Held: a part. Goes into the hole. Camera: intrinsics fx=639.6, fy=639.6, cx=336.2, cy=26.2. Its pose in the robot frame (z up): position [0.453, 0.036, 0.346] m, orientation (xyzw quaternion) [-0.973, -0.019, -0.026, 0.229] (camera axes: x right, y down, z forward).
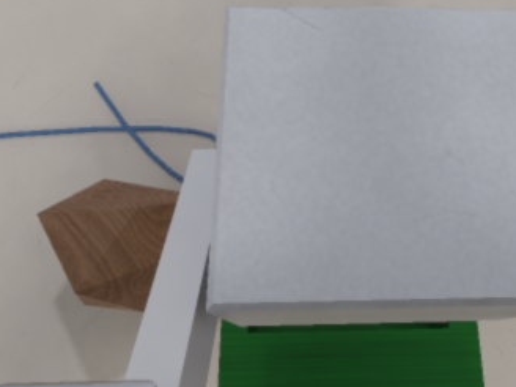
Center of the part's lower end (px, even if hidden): (365, 221)
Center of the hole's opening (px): (346, 247)
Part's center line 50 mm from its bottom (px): (408, 154)
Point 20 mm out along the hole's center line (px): (352, 236)
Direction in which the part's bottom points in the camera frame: [-0.07, 0.45, 0.89]

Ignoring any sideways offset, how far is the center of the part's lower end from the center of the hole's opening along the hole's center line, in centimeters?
Can't tell exactly when looking along the axis: about 4.90 to 6.80 cm. A look from the side would help.
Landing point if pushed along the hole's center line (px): (347, 254)
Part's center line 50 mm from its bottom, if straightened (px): (404, 154)

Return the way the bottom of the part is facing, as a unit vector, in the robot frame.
[-0.01, 0.00, -1.00]

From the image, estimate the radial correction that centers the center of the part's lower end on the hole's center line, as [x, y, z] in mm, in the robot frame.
[-0.1, 1.8, 0.0]

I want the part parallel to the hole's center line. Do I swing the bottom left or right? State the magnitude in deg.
Right, 0.6 deg

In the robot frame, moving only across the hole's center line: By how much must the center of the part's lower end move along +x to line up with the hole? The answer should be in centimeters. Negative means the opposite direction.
-0.01

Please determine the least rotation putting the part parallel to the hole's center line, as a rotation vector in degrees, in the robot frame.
[0, -1, 0]

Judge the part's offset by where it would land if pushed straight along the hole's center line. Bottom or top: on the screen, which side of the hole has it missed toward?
bottom

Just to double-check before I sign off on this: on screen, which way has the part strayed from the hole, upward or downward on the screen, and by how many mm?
Downward, 1.8 mm
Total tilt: 0.6 deg
